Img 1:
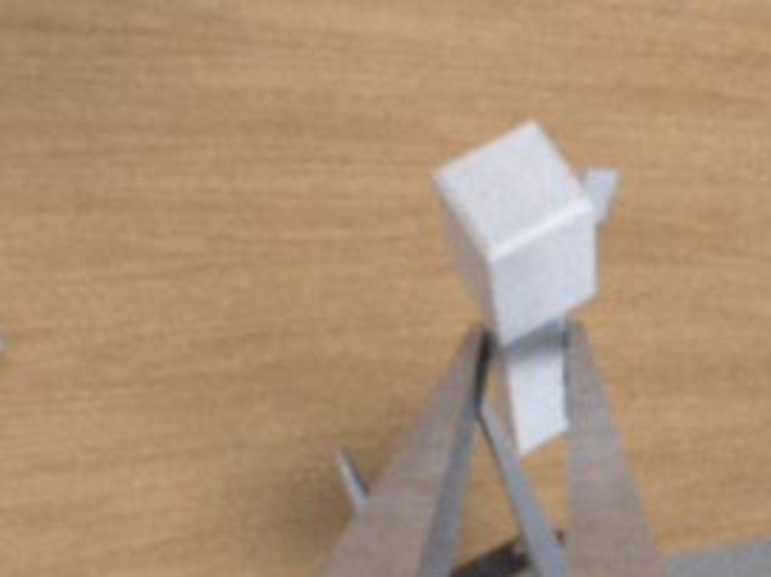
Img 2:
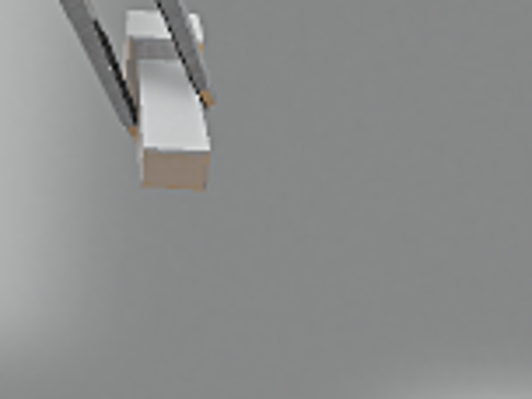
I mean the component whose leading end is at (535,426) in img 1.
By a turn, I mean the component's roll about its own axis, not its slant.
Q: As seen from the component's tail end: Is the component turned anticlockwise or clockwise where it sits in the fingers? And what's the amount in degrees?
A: anticlockwise, 31.2 degrees
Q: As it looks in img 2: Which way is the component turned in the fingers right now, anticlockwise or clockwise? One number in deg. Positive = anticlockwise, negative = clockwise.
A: -31.2
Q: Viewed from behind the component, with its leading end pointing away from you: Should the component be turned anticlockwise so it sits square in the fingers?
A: no
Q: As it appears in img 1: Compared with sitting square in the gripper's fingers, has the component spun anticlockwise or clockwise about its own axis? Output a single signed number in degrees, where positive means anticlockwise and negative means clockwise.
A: 31.2
